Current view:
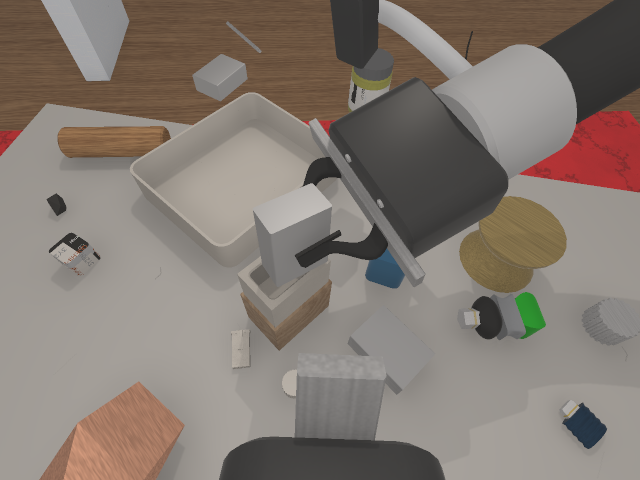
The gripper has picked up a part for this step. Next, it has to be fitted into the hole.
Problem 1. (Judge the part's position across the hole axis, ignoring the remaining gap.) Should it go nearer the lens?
Yes
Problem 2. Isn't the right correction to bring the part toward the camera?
Yes
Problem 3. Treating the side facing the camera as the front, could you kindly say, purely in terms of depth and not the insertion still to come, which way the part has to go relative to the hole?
Toward the front
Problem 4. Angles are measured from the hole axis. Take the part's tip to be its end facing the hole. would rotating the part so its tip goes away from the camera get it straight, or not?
yes
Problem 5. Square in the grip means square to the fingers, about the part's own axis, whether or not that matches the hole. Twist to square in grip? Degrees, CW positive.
+4°
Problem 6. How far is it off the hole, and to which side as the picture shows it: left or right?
6.9 mm to the right
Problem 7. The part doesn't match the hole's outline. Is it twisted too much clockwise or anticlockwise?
clockwise
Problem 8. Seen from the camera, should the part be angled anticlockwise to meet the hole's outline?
Yes
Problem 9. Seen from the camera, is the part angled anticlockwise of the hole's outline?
No
